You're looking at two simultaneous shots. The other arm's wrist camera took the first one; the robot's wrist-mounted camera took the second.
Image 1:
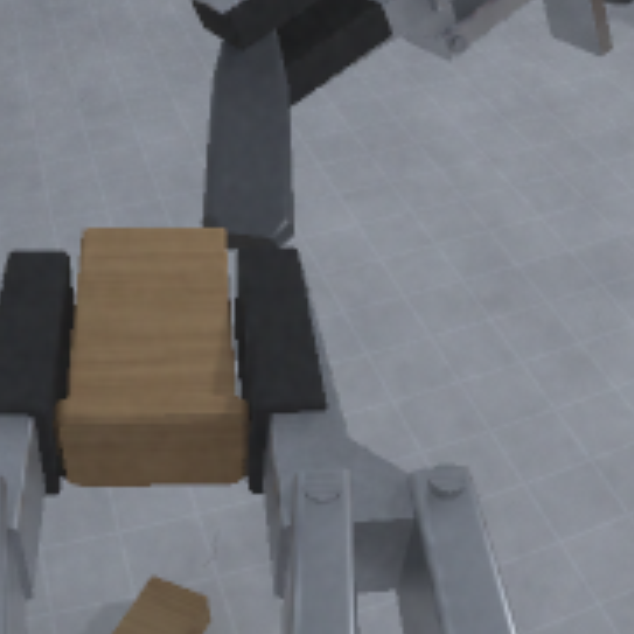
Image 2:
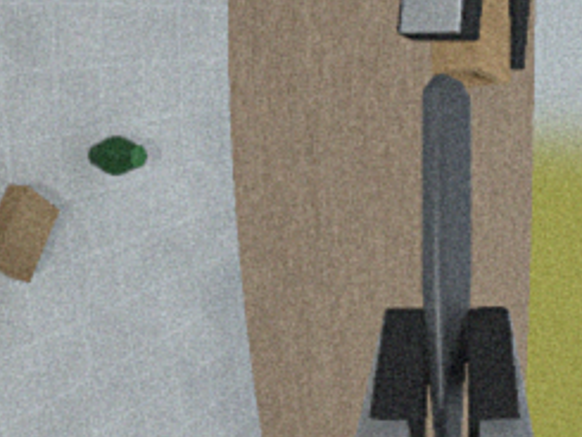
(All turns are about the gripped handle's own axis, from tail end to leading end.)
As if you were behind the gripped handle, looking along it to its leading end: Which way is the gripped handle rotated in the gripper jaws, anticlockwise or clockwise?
Anticlockwise

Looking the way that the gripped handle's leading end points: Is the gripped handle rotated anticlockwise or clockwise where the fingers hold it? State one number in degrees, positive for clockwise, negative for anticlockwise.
-30.3

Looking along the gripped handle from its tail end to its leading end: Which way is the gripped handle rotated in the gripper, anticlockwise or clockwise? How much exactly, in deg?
30.3 degrees anticlockwise

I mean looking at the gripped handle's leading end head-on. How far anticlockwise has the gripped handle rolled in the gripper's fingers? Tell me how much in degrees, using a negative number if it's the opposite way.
-30.3
